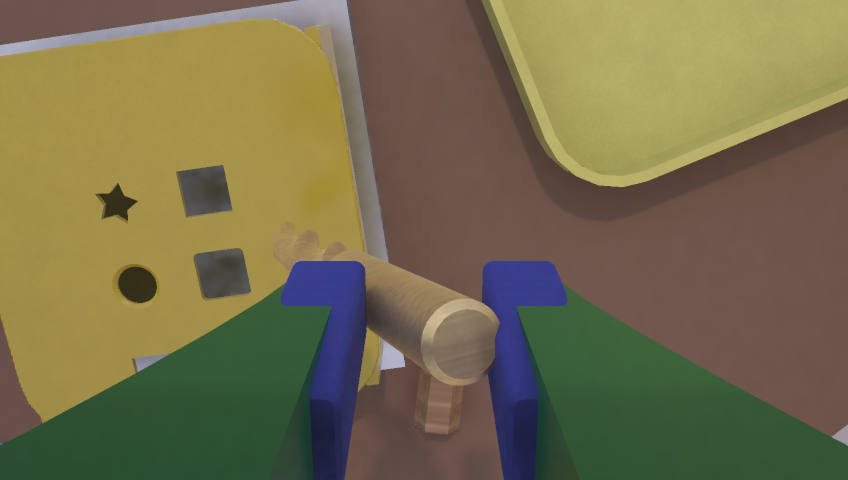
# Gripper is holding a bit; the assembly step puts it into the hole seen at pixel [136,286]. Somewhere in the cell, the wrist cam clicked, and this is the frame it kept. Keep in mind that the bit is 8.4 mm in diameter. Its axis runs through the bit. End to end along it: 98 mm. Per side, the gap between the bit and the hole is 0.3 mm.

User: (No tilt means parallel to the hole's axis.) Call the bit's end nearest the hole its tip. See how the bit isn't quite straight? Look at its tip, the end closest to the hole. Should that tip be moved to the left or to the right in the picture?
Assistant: Right

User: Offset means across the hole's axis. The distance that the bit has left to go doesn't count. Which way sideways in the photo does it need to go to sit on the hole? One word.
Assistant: left

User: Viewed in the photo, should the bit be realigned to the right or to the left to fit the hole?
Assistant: Left

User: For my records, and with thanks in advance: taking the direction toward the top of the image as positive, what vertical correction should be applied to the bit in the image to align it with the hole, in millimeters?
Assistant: -15.8 mm

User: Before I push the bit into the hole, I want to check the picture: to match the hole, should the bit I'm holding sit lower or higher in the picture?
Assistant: lower

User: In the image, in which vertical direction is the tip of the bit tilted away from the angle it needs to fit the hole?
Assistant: Down
